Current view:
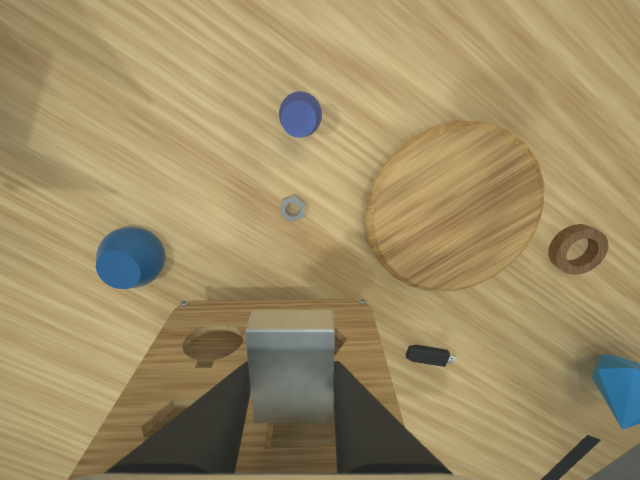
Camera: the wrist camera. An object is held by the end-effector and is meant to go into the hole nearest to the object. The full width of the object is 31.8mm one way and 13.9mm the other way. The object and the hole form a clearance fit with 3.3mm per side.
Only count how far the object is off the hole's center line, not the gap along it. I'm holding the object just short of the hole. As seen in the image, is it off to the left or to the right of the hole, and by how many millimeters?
To the left, 8.8 mm
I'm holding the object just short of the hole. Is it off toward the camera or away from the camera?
It's off toward the camera.
